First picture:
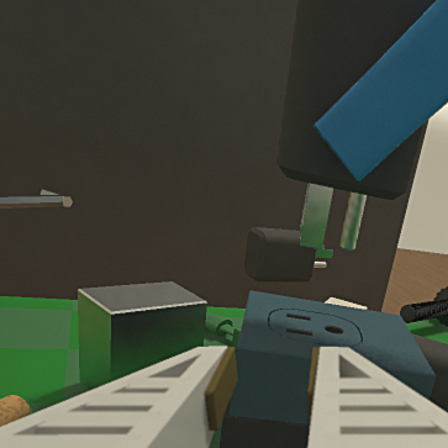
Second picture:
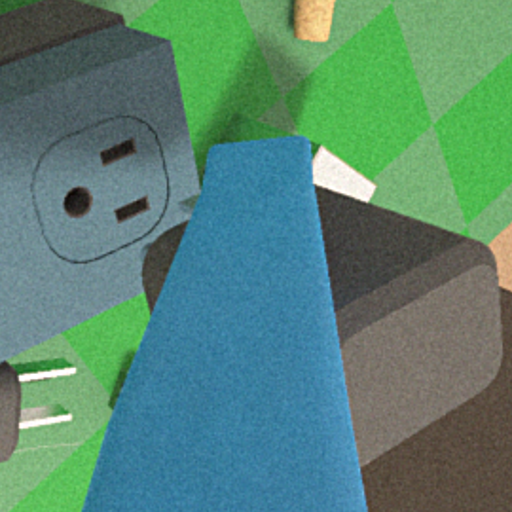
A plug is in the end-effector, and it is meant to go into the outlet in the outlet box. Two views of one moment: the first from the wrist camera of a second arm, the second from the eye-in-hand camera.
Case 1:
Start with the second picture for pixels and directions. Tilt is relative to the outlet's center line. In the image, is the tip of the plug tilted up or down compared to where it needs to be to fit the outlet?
down
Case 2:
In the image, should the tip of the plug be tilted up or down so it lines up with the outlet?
up
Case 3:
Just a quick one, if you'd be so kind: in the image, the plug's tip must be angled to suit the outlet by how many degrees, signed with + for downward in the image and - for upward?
-2°
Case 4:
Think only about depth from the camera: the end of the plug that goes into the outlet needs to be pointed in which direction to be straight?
Toward the camera
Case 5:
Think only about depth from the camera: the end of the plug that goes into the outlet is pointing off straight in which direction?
Away from the camera
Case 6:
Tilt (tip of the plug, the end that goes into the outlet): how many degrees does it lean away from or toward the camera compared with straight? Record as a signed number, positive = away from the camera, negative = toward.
2°
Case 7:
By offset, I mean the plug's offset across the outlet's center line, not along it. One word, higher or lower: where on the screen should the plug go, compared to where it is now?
higher
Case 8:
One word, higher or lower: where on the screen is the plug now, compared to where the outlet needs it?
lower
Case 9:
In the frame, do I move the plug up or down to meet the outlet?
up
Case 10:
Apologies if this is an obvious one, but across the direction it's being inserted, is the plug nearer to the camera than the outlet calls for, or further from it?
further
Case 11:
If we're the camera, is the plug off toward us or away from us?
away from us
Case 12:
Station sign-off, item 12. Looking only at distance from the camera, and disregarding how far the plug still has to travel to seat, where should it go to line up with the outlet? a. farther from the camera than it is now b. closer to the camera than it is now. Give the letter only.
b
